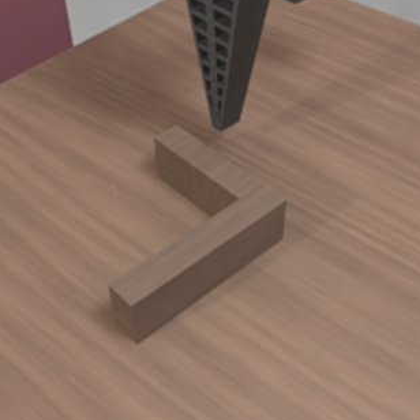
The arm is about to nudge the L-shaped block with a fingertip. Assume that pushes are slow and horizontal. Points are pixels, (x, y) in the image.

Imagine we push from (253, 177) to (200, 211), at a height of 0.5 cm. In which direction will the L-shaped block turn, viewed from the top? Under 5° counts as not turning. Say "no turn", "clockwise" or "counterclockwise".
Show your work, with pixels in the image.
In the image, it goes mostly left.
The center of mass is at (205, 224). Projected to the push's height, it's at (205, 237).
The push's line passes above the center of mass.
Pushing left, above the center of mass, turns it counterclockwise.
Answer: counterclockwise
